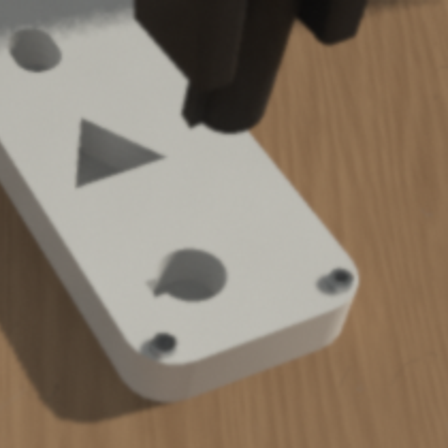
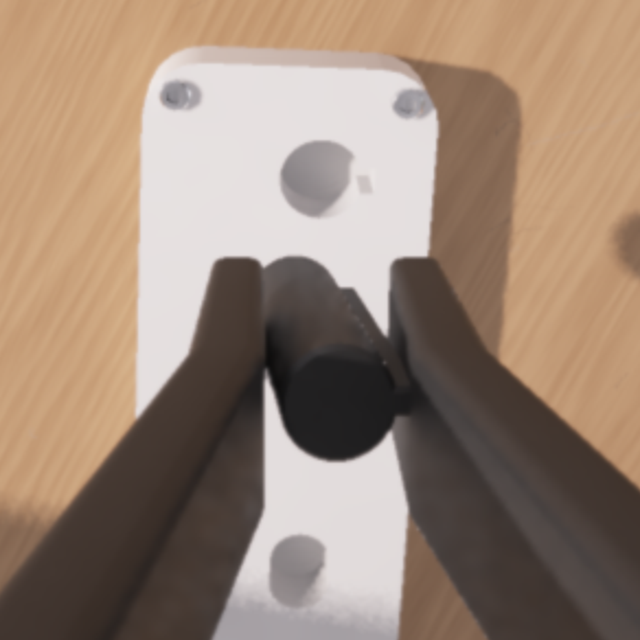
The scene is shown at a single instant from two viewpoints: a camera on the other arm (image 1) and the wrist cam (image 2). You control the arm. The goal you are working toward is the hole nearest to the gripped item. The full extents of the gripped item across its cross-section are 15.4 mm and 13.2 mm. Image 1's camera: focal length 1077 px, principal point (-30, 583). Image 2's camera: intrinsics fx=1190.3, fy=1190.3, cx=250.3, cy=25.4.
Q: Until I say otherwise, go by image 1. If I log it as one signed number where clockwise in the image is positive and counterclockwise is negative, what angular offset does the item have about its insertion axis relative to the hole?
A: -2°
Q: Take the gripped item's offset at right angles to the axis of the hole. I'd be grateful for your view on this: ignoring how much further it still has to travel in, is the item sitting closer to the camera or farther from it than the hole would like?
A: farther
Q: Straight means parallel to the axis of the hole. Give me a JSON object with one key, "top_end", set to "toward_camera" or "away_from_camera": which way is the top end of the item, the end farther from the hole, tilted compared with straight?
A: {"top_end": "toward_camera"}
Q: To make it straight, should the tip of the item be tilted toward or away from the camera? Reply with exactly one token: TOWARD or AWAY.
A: TOWARD
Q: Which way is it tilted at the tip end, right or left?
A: left
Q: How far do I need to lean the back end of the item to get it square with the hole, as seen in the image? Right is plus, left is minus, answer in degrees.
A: -3°
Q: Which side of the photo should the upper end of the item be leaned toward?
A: The left.
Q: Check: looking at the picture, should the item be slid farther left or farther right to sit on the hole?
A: Farther left
